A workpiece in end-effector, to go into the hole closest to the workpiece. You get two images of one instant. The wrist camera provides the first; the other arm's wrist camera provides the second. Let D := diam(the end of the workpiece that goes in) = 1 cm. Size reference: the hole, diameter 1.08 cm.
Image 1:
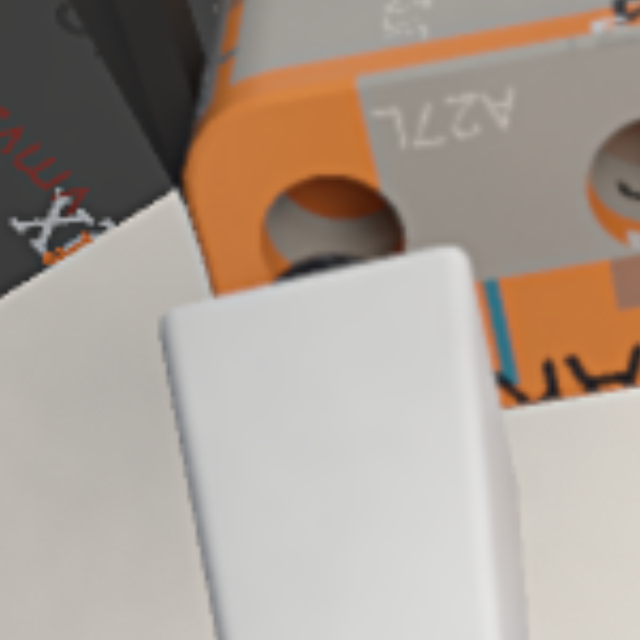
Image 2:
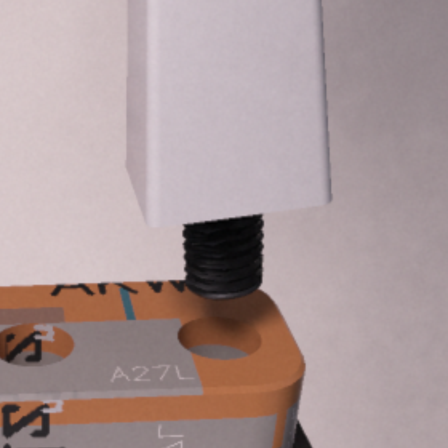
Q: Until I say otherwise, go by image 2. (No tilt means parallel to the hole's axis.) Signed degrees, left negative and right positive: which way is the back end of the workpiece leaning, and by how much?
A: -6°
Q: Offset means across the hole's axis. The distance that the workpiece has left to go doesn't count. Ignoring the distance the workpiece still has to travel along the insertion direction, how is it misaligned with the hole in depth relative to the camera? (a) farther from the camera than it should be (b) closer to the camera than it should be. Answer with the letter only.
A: a
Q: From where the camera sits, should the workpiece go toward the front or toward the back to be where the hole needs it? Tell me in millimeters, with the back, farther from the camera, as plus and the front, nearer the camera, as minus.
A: -1.8 mm
